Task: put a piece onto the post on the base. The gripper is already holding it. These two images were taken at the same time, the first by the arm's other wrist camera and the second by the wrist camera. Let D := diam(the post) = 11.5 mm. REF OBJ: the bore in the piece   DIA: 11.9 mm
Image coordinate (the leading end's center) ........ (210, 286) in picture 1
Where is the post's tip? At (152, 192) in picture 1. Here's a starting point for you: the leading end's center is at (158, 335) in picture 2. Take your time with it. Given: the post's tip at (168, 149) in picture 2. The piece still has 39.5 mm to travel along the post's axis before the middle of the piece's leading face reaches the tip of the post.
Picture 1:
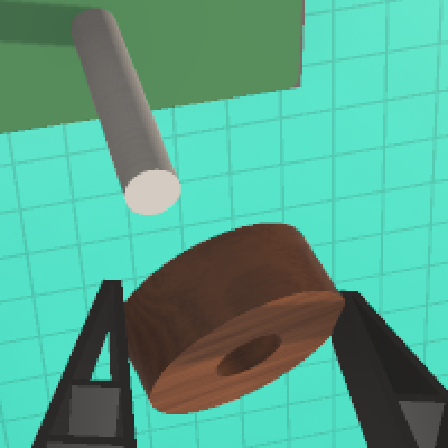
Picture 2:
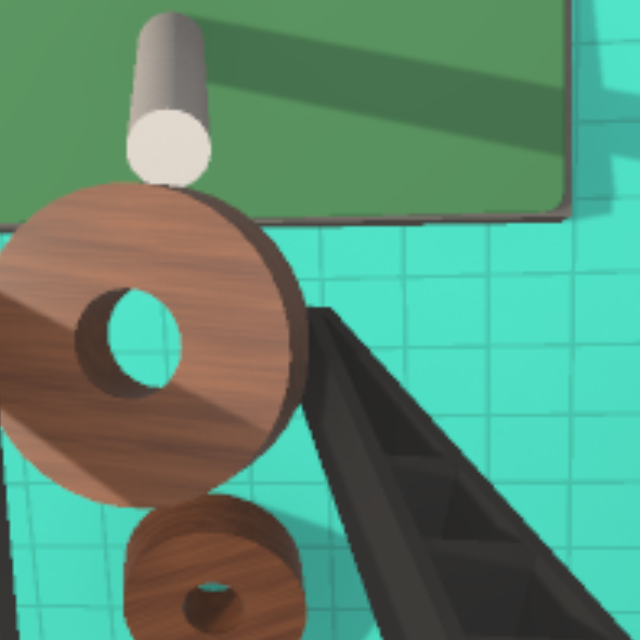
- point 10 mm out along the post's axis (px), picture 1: (163, 224)
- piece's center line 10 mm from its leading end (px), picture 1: (239, 337)
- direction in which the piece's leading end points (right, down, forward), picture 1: [-0.38, -0.73, 0.57]
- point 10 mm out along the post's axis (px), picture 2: (167, 170)
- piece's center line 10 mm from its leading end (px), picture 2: (135, 341)
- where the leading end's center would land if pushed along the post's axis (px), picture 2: (161, 224)
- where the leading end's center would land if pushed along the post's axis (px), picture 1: (157, 148)
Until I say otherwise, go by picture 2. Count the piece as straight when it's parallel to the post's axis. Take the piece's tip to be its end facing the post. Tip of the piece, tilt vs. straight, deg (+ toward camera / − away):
-18°
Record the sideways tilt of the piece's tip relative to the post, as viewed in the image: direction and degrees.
Right, 14°
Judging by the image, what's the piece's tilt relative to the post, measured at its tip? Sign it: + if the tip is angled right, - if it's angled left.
14°
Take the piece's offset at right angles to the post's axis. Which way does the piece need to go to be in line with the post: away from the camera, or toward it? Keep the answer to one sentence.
It needs to go toward the camera.
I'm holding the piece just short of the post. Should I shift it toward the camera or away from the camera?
I should shift it toward the camera.
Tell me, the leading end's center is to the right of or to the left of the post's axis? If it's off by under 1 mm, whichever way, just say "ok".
ok
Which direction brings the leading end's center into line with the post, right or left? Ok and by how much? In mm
1 mm right
